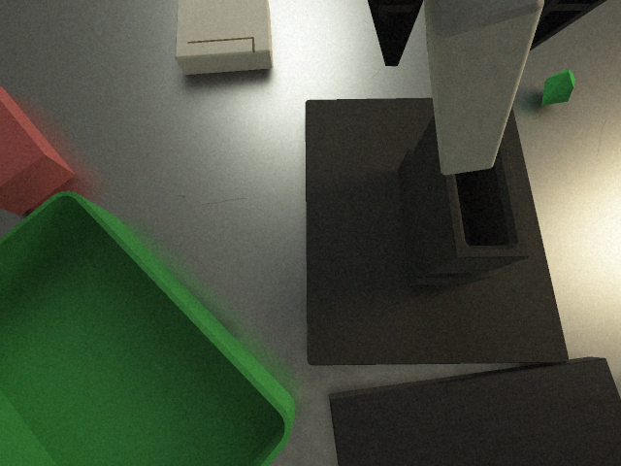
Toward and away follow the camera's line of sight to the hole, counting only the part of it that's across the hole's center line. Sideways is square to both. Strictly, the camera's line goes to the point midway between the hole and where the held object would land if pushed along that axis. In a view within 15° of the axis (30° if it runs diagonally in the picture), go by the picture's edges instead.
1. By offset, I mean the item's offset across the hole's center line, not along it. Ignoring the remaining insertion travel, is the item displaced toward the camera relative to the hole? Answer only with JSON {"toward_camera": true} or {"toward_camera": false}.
{"toward_camera": false}
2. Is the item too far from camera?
Yes
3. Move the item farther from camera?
No
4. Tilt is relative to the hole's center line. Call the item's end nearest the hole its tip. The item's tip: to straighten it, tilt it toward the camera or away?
Toward, by 16°.
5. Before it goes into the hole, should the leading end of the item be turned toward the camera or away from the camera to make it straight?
toward
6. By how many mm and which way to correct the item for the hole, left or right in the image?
23 mm right
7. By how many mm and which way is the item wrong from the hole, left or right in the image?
23 mm left
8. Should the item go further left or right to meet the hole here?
right
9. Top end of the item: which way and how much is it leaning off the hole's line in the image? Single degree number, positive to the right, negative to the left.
-14°
